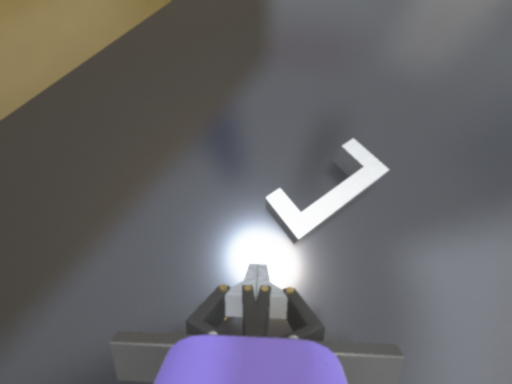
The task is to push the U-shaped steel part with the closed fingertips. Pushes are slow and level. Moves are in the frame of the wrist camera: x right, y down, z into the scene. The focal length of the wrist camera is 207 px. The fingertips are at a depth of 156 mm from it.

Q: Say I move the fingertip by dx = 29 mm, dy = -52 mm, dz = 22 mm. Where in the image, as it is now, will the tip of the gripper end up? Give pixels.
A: [291, 202]

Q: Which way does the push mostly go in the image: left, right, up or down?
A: up

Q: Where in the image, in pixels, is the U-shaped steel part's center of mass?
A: [329, 194]

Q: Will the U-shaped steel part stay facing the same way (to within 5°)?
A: No.
